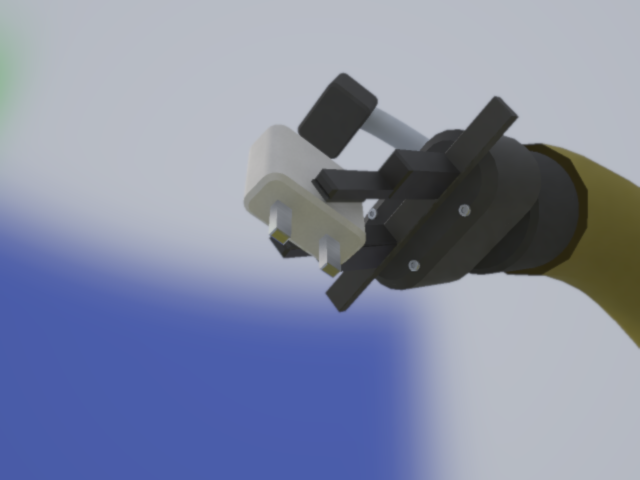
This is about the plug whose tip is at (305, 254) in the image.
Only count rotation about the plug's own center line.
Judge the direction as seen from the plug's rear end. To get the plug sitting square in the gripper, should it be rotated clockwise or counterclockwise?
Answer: Clockwise
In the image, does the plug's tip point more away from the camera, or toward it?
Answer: Toward
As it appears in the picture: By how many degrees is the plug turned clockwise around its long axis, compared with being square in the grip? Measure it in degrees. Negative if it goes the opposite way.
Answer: 7.3
